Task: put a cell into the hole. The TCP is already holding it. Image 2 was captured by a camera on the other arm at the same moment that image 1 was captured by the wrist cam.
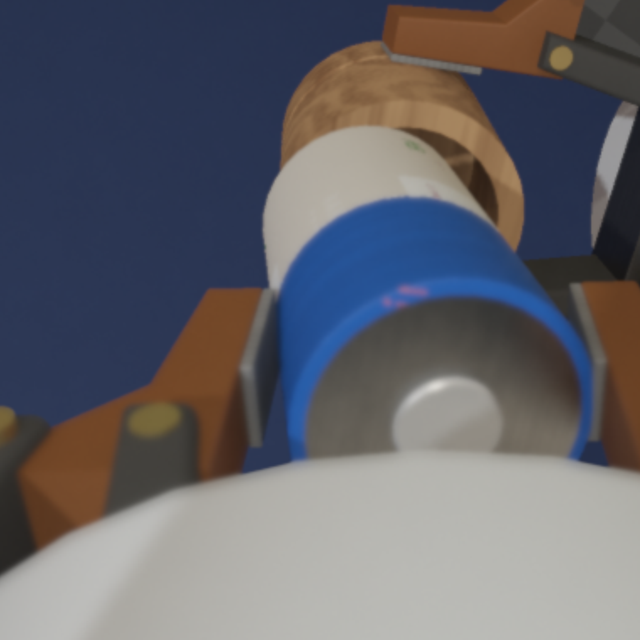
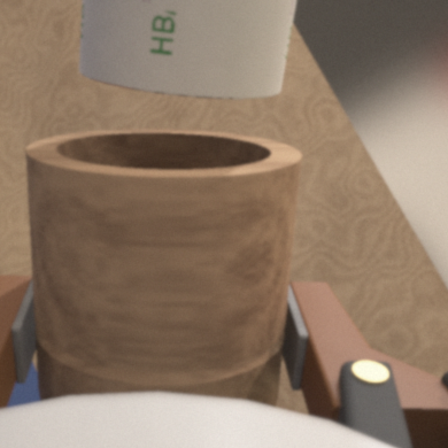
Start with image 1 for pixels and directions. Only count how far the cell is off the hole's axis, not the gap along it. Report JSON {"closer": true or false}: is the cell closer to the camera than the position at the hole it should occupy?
{"closer": true}

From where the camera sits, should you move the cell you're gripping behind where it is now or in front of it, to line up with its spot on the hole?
Behind

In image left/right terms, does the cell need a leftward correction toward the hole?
No

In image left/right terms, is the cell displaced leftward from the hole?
Yes

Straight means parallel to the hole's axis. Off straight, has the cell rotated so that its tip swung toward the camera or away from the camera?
Away from the camera
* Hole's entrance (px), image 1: (402, 220)
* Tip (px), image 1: (365, 224)
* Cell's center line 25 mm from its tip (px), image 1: (390, 286)
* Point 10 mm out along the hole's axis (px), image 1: (408, 245)
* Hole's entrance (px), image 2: (163, 148)
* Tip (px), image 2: (179, 81)
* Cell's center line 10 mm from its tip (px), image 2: (186, 16)
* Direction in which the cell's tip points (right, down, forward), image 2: [-0.09, 0.91, 0.41]
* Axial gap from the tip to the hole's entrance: 9.8 mm
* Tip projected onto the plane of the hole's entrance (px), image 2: (177, 141)
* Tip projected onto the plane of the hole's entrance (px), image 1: (362, 201)
